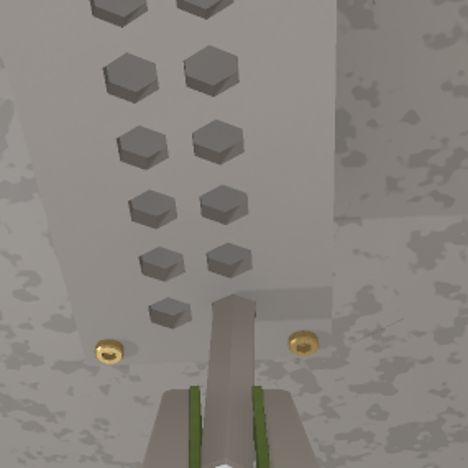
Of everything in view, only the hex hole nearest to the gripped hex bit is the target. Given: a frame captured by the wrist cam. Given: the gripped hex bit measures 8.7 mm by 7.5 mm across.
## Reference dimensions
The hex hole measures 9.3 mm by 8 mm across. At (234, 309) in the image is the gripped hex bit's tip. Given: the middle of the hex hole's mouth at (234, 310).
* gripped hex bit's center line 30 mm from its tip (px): (227, 448)
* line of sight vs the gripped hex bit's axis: 42°
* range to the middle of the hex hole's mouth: 14.5 cm
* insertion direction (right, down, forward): [0.05, -0.55, 0.83]
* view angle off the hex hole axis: 50°
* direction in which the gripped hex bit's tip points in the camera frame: [0.15, -0.43, 0.89]
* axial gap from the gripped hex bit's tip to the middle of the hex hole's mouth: 0.7 mm
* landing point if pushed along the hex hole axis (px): (234, 306)
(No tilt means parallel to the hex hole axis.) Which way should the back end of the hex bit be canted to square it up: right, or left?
It should be canted right.
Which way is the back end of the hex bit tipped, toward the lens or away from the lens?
Toward the lens
